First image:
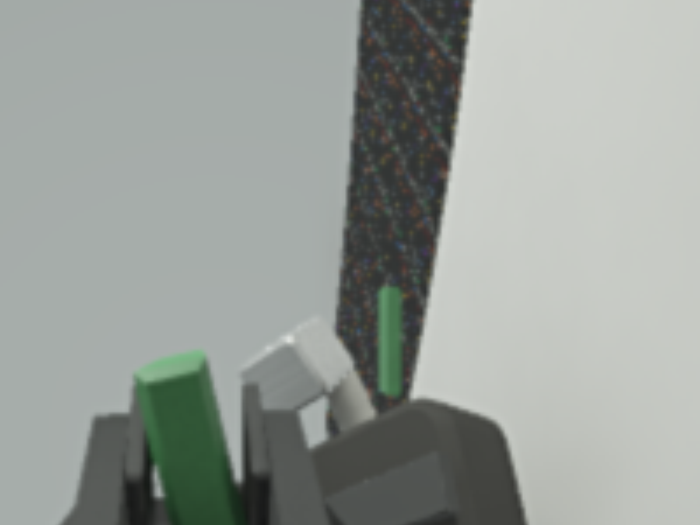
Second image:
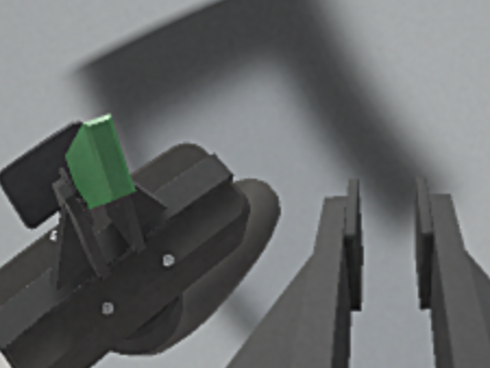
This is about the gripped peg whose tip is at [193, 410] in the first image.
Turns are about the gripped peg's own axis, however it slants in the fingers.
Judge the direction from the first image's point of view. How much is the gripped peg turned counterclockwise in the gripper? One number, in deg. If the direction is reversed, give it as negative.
12.0
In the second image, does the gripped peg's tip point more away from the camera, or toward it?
Toward
